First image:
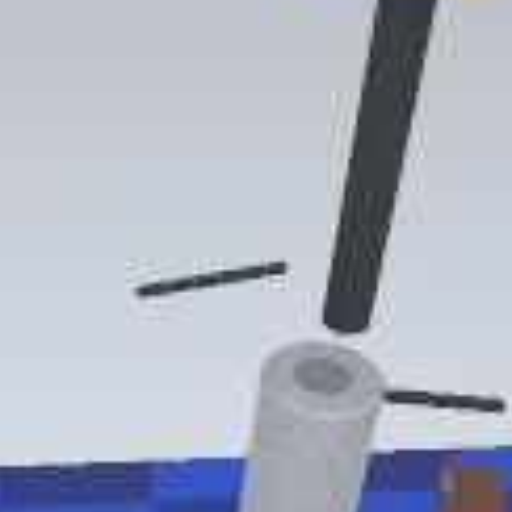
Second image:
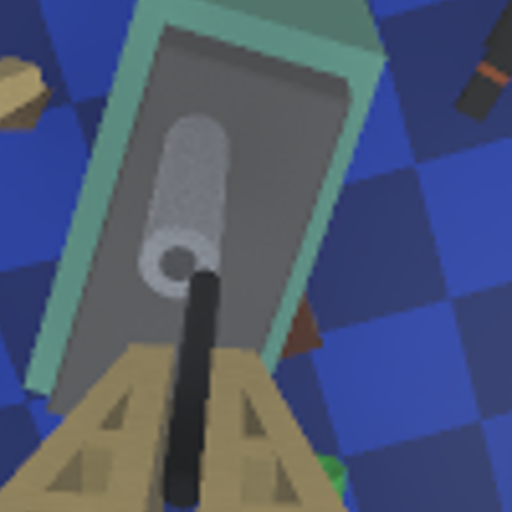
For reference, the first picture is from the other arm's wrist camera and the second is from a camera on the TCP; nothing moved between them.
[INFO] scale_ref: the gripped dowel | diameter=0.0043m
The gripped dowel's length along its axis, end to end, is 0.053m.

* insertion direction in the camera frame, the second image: [0.04, -0.17, 0.98]
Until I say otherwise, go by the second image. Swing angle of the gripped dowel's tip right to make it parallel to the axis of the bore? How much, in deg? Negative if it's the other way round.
-0.1
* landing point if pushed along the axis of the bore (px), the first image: (339, 352)
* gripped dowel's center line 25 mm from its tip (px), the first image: (394, 64)
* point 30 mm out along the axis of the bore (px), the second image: (162, 366)
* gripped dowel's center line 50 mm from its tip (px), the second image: (183, 479)
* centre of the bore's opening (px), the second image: (178, 264)
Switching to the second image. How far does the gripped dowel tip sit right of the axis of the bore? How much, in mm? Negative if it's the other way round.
4
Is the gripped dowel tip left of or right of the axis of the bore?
right
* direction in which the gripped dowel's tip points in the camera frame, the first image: [0.02, 0.73, 0.69]
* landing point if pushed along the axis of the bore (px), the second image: (206, 272)
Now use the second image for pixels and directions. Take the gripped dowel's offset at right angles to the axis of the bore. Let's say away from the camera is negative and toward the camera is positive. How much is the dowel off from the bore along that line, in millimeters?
-1 mm
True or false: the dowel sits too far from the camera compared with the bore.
True
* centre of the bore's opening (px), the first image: (323, 375)
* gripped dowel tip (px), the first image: (344, 326)
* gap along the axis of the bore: 3 mm
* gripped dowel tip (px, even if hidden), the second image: (205, 281)
